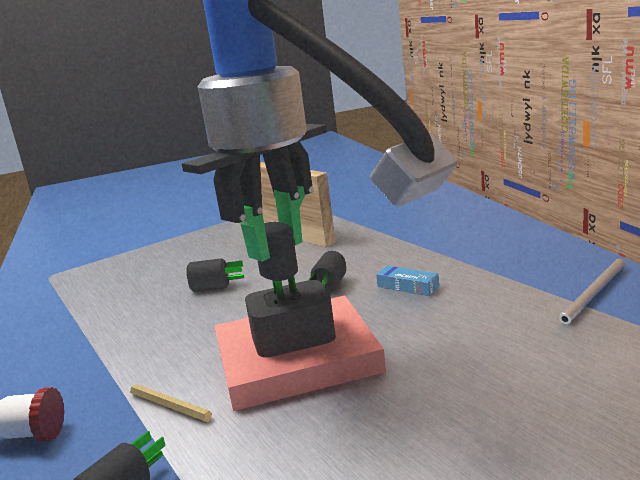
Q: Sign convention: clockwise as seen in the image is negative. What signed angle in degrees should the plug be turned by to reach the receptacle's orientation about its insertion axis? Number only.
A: -32

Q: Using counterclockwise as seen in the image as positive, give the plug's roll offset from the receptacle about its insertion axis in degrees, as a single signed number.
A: 32
